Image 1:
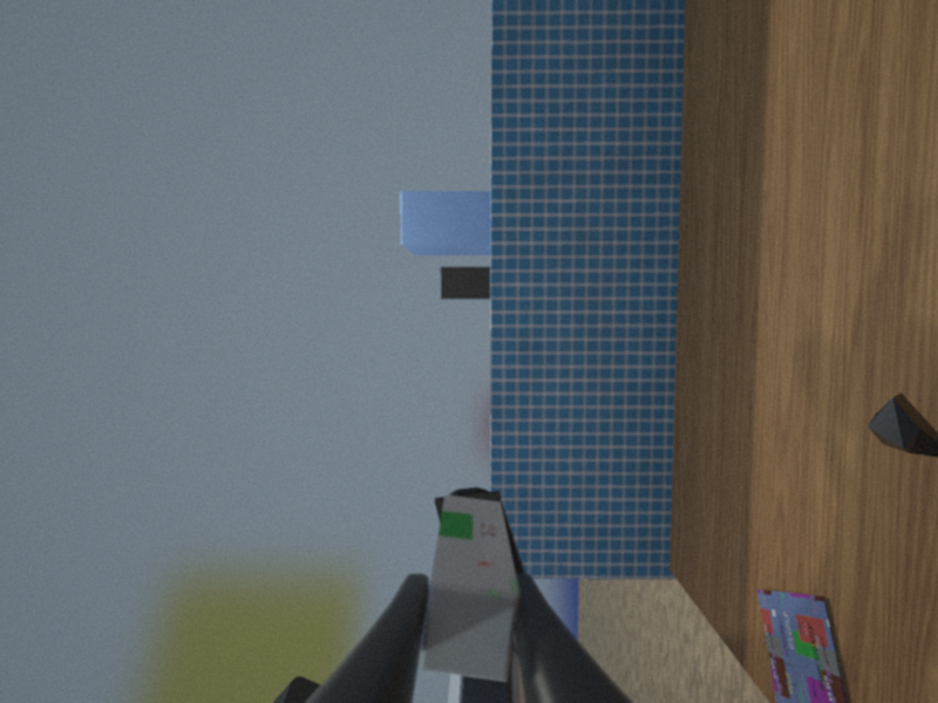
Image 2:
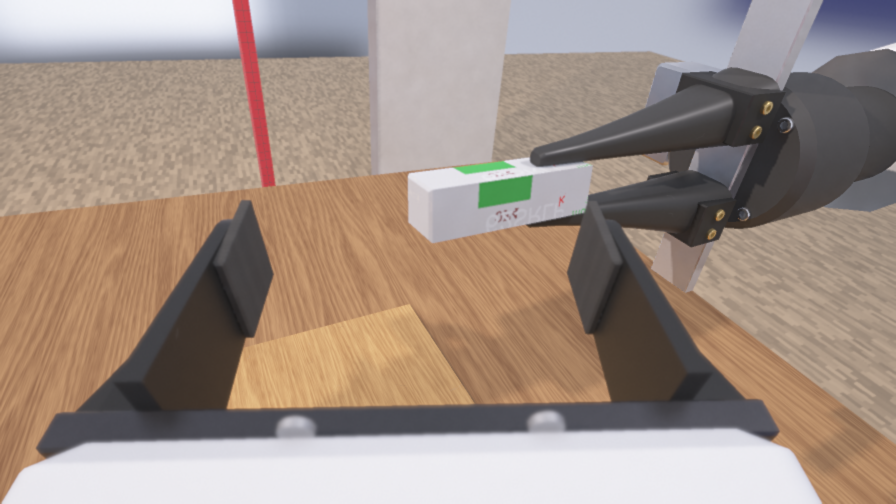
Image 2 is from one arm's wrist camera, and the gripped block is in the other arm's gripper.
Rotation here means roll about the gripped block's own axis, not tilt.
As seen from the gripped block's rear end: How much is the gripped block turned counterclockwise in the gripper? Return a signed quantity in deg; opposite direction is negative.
-8
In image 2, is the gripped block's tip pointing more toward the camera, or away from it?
Toward
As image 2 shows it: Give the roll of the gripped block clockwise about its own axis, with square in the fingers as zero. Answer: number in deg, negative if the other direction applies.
-8
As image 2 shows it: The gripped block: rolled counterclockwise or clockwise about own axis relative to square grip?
Counterclockwise
